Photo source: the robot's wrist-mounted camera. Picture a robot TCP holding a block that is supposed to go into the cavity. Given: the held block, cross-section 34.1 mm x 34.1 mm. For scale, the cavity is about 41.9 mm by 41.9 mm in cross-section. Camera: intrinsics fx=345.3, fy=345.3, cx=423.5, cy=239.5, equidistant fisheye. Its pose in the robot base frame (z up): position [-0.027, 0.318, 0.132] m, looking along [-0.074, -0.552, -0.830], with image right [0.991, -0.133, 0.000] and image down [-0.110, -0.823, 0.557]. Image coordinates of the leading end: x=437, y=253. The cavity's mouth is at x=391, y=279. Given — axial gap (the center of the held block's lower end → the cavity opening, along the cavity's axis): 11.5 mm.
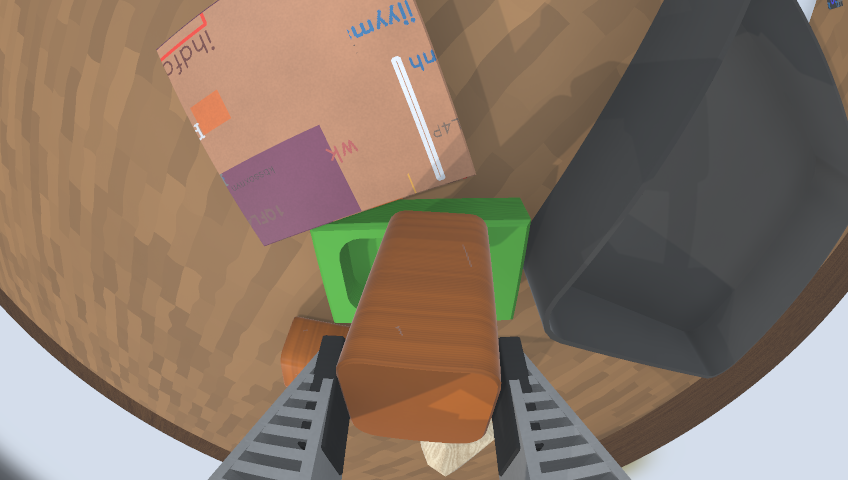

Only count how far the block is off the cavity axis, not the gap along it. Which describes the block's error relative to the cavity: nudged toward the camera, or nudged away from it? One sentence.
It's nudged toward the camera.

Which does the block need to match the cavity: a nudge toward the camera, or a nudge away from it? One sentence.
It needs a nudge away from the camera.

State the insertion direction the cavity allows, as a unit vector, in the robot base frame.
[0.00, 0.00, -1.00]

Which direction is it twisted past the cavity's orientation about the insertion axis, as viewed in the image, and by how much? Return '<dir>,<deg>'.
clockwise,2

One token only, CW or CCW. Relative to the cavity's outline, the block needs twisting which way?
CCW

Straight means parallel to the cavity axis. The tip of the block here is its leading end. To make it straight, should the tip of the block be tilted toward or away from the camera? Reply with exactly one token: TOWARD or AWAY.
TOWARD

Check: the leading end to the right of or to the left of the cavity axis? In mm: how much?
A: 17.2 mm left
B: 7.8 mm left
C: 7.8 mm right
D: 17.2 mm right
D

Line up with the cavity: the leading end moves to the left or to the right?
Left

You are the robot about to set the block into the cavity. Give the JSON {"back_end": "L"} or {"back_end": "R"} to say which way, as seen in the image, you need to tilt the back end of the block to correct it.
{"back_end": "R"}

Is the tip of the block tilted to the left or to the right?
The tip is tilted to the right.

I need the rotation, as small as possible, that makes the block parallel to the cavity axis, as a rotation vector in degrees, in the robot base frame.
[3, 5, 0]

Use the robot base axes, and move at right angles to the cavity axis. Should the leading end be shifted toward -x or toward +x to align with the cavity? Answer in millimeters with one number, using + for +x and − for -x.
-21.1

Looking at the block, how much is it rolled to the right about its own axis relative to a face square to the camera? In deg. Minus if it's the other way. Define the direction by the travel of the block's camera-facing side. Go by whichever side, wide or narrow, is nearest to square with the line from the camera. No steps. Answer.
-4

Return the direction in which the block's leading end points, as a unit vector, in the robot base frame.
[0.09, -0.05, -0.99]

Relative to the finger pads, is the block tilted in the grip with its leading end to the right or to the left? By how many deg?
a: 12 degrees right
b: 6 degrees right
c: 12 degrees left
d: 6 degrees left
b

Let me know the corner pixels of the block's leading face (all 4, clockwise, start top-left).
x=390, y=210, x=487, y=216, x=477, y=291, x=393, y=285

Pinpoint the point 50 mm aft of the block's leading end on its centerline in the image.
x=422, y=366

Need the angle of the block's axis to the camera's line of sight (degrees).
34 degrees

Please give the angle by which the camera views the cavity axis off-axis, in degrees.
41 degrees

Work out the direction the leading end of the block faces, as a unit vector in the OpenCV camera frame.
[0.10, -0.53, 0.84]

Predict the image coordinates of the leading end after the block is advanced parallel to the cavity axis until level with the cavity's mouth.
x=436, y=235

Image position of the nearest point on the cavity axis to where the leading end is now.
x=389, y=297

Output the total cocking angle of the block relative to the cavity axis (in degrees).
6 degrees
